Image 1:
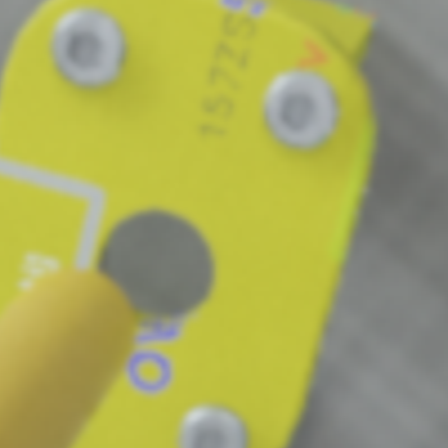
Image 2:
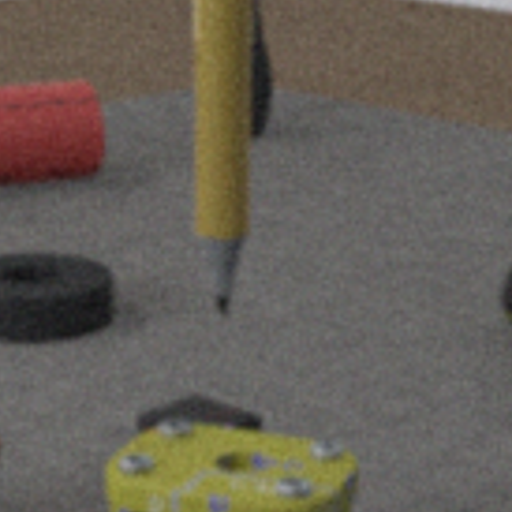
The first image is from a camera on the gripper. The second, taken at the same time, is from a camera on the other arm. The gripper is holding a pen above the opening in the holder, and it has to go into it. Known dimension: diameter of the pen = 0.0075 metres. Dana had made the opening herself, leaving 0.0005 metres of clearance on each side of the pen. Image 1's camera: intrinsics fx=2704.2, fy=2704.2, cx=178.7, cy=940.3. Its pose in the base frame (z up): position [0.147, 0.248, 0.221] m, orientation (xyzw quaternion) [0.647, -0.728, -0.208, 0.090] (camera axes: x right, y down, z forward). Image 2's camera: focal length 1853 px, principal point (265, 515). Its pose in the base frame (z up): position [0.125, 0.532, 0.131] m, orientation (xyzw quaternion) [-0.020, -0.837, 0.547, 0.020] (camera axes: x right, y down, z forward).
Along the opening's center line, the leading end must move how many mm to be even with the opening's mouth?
22 mm
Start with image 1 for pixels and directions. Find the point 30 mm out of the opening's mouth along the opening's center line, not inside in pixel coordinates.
(83, 367)
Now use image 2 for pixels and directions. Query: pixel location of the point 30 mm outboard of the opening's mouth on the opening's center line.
(244, 262)
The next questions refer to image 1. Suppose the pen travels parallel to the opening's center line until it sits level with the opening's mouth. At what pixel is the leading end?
(159, 225)
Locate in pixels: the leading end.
(107, 289)
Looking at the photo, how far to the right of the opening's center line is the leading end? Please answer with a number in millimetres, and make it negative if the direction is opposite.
0
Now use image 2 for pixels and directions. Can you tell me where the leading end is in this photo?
(222, 314)
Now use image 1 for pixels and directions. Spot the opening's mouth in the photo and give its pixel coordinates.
(155, 270)
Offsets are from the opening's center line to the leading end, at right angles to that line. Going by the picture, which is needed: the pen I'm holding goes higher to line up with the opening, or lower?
lower
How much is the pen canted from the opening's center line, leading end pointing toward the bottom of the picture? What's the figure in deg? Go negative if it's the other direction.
0
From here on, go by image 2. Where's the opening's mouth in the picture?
(243, 462)
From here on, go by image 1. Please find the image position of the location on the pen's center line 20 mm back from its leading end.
(49, 362)
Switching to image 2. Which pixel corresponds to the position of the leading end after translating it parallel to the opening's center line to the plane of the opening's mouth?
(222, 460)
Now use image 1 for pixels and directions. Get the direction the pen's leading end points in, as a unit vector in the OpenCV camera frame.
[0.14, -0.42, 0.90]
